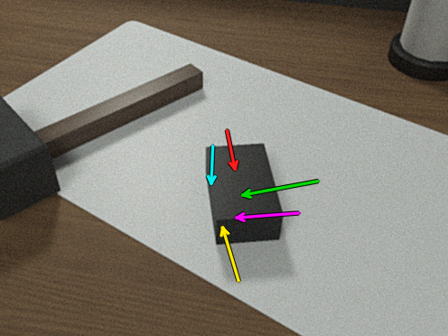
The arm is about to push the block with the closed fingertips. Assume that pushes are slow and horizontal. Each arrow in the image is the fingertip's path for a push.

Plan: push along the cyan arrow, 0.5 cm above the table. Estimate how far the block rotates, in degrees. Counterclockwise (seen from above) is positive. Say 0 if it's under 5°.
21
